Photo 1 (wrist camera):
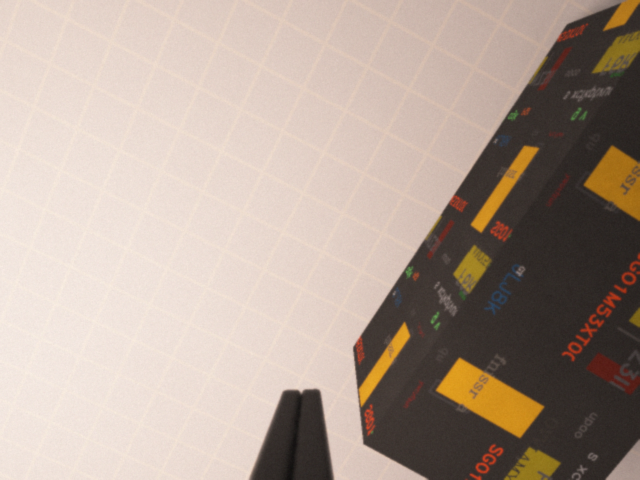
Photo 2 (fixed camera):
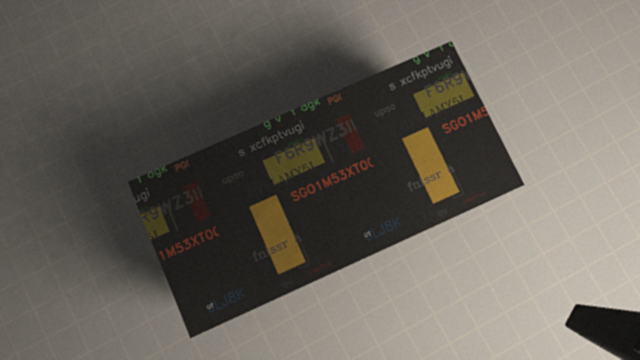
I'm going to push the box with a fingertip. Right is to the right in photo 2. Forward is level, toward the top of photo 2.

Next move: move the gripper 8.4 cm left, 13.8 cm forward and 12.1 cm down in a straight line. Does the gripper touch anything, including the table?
Yes.
